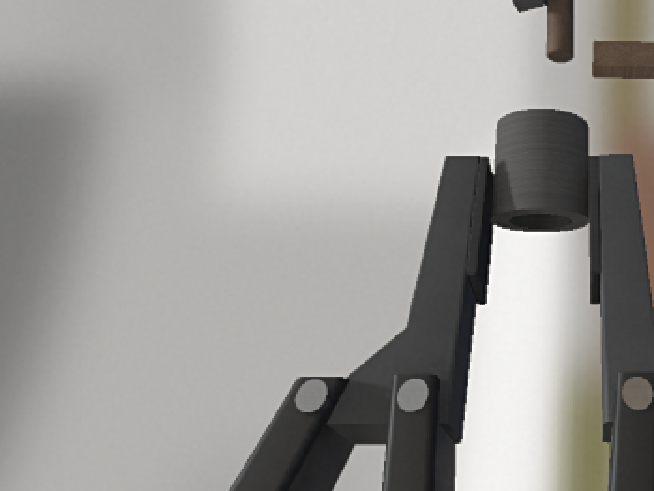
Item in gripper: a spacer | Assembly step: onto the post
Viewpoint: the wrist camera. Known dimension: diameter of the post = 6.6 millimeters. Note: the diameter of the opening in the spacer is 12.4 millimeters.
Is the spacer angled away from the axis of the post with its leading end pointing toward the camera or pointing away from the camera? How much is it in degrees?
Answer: 0°
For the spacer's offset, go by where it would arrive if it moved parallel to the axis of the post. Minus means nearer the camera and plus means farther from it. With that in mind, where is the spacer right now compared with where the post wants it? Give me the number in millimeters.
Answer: -4.7 mm
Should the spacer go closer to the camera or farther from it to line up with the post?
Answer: Farther
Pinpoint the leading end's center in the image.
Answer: (542, 126)
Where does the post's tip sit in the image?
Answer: (560, 57)
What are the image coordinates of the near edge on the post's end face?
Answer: (560, 51)
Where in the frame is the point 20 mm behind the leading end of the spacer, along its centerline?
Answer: (540, 219)
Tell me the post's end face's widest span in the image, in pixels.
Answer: 25 px
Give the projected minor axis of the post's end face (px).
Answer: 12 px
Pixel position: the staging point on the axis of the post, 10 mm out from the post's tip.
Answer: (559, 95)
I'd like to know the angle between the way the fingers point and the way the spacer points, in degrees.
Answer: 13°
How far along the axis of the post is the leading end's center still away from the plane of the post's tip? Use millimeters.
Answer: 19.3 mm
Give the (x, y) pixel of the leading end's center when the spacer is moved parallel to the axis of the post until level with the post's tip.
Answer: (544, 47)
